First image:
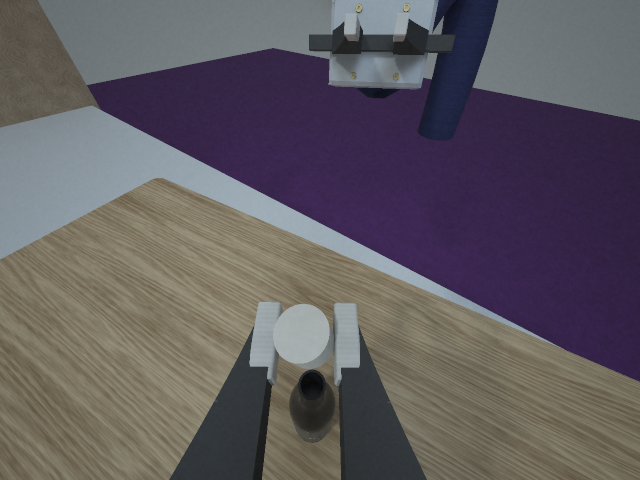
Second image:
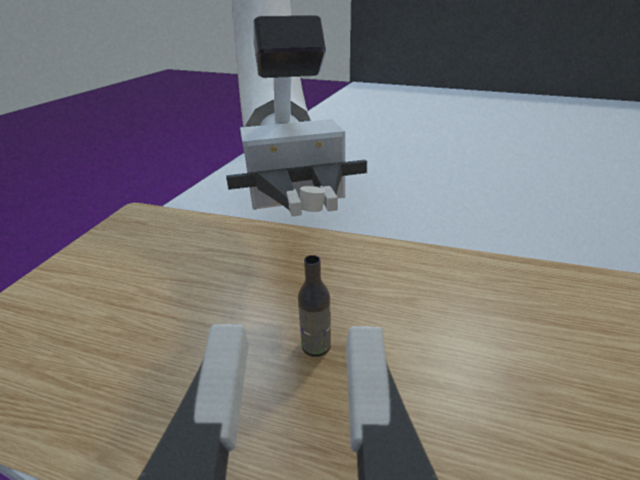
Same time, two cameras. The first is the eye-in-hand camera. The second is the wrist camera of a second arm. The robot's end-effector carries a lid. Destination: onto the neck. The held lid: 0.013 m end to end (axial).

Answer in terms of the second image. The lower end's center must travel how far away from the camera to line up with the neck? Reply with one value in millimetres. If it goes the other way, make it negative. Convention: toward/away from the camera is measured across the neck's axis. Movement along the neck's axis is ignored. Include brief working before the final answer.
The second image: lower end at x=310, y=208, neck at x=312, y=259
The first image: lower end at x=310, y=341, neck at x=311, y=384
Let g be the gap along the axis, d the offset away from the second image's camera, and s the offset to the right in the second image
s ≈ 0.6 mm
In the second image it looks 33.4 mm out along the axis: 0.79 g + 0.61 d = 33.4
In the first image it looks 11.9 mm out along the axis: 0.24 g - 0.95 d + 0.22 s = 11.9
Solving: g = 43.4 mm, d = -1.4 mm
Answer: 1.4

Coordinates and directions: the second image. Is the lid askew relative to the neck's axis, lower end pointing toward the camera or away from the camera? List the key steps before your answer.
Lower end at x=310, y=208
10 mm back along its center line: x=312, y=193
If it were straight, that would be at x=310, y=194
The difference has a component of 1.6 px away from the camera
At about 0.74 px/mm, that's 1.6 / 0.74 = 2.2 mm
Its top leans asin(2.2 / 10) = 13° that way, so its lower end points toward the camera
Answer: toward
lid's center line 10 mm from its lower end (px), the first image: x=303, y=334
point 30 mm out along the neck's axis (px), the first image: x=311, y=361
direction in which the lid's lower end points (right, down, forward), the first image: [0.15, 0.52, 0.84]
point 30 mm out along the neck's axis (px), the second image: x=310, y=224
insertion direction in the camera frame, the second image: [0.03, 0.82, 0.57]
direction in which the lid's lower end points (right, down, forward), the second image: [-0.11, 0.92, 0.37]
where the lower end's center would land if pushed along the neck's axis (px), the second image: x=313, y=260
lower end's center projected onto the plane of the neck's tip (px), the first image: x=311, y=380

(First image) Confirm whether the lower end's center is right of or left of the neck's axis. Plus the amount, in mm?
left, 0.4 mm
